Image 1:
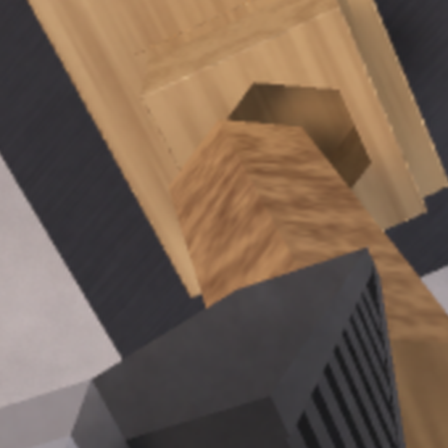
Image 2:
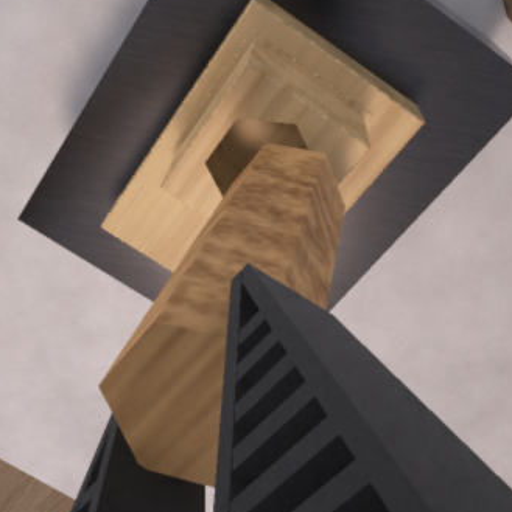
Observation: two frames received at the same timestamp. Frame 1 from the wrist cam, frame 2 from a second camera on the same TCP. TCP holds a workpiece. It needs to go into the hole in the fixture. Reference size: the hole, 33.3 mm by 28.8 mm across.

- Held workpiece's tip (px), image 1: [251, 193]
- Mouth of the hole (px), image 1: [288, 156]
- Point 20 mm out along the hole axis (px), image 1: [295, 193]
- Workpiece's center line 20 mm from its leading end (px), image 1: [269, 228]
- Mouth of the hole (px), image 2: [261, 168]
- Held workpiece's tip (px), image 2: [287, 195]
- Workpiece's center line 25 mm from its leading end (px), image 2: [273, 229]
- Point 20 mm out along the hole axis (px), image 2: [257, 198]
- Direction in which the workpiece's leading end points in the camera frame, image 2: [0.23, -0.36, 0.91]
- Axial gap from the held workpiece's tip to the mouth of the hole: 8.3 mm
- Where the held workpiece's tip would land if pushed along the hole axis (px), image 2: [288, 183]
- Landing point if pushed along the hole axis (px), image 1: [249, 178]
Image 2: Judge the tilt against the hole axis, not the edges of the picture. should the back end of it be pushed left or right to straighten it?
right
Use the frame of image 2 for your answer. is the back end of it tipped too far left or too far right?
left
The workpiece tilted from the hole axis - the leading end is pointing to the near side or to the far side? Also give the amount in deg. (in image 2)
4° to the far side
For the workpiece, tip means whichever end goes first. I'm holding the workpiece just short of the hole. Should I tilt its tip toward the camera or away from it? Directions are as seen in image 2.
Toward the camera.
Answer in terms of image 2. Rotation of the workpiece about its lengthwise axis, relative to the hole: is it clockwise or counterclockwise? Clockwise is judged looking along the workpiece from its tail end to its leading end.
Clockwise
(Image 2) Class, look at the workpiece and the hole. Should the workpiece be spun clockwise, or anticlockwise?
anticlockwise
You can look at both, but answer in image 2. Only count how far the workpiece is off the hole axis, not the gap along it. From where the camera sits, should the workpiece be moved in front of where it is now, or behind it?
in front
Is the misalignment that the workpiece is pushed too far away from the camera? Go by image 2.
Yes
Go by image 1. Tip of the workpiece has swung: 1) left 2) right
1
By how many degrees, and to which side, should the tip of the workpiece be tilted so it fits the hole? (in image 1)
8° to the right
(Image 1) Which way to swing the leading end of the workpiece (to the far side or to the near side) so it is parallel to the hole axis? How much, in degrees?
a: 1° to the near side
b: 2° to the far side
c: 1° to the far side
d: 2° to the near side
d
